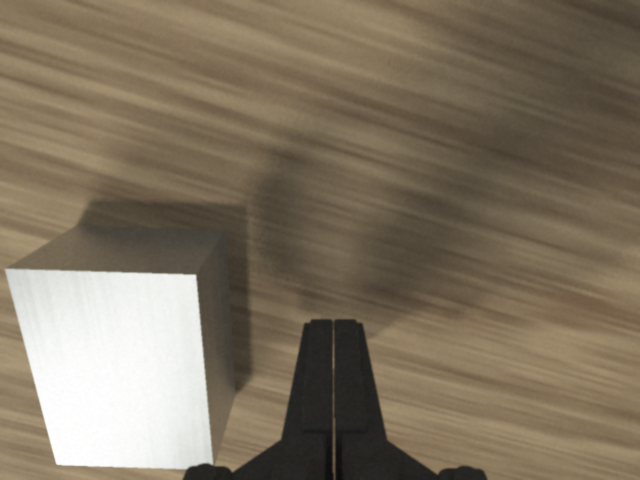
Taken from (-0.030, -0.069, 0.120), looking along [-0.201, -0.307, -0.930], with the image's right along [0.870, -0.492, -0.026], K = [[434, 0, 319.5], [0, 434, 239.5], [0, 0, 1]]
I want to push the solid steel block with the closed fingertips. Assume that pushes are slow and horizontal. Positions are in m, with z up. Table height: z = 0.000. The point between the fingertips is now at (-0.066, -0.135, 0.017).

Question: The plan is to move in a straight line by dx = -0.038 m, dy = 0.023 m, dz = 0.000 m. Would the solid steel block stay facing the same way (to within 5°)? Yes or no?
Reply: Yes
